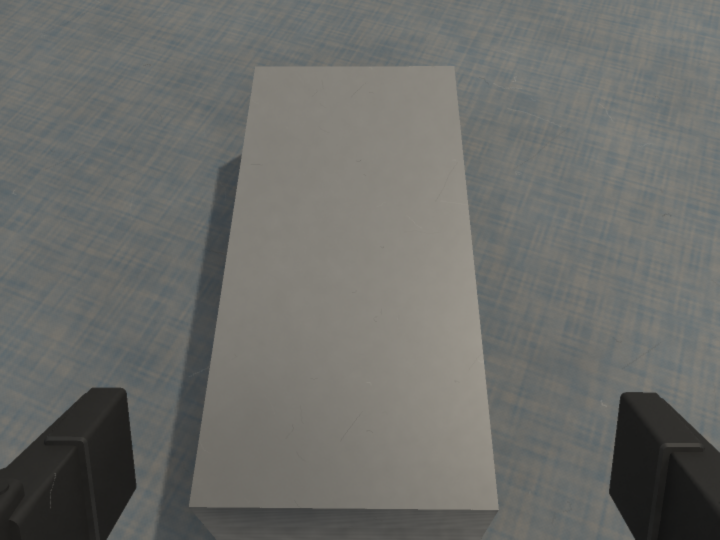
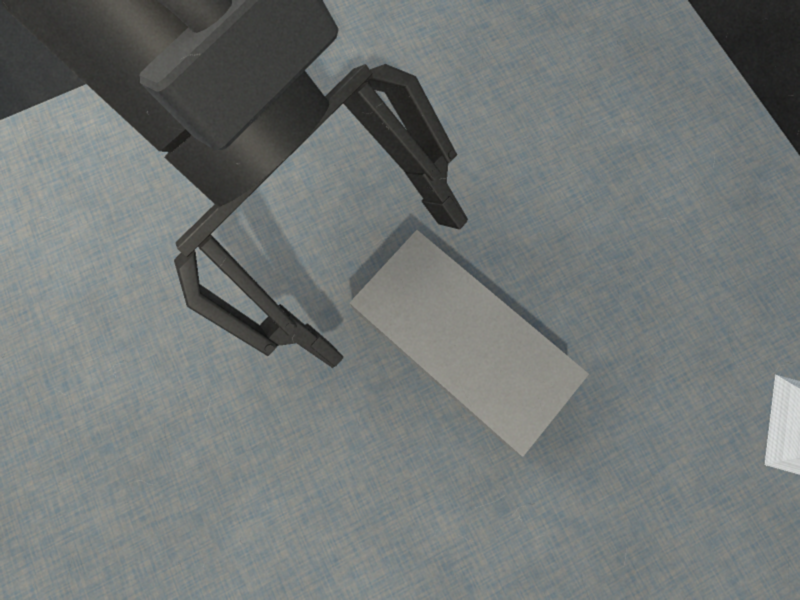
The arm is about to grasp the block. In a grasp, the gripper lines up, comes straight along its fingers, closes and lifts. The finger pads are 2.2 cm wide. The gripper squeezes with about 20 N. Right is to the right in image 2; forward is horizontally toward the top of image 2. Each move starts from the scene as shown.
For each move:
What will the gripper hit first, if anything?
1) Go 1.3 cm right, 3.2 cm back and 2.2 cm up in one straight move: Nothing
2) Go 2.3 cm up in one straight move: Nothing
